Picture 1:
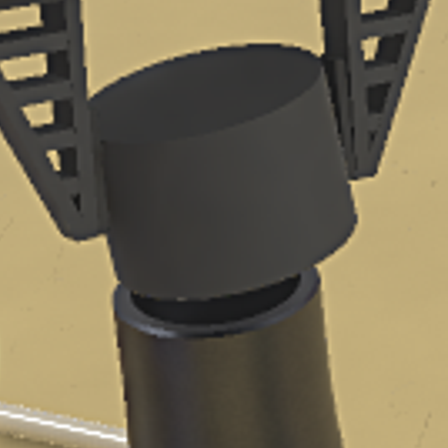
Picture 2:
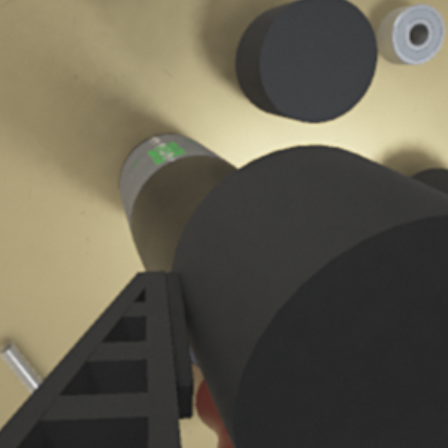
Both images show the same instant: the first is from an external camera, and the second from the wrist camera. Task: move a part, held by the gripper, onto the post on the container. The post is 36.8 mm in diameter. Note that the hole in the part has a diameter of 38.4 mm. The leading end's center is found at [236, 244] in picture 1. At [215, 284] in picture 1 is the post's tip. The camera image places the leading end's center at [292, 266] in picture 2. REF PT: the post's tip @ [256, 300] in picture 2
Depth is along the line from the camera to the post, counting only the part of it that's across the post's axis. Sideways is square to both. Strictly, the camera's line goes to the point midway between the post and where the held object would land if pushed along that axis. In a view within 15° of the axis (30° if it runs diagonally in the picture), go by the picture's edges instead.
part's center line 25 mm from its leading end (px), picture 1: [203, 109]
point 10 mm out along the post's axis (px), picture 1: [209, 233]
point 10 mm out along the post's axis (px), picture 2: [274, 325]
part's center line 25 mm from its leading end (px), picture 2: [388, 364]
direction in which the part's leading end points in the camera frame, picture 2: [-0.23, -0.34, 0.91]
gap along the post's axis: 12.9 mm
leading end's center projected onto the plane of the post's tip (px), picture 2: [265, 240]
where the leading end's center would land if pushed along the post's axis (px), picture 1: [243, 312]

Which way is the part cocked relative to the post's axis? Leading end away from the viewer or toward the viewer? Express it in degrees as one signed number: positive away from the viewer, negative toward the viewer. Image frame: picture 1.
-4

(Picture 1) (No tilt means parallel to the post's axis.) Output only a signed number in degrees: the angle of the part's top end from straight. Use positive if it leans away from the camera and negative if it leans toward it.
4

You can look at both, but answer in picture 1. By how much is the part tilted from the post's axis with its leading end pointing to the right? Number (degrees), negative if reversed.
+6

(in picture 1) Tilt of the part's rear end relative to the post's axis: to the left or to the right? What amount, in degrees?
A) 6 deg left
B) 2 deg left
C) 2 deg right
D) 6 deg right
A

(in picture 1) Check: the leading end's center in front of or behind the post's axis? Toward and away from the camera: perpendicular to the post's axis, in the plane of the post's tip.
in front

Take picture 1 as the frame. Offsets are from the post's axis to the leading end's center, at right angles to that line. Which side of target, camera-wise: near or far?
Near.
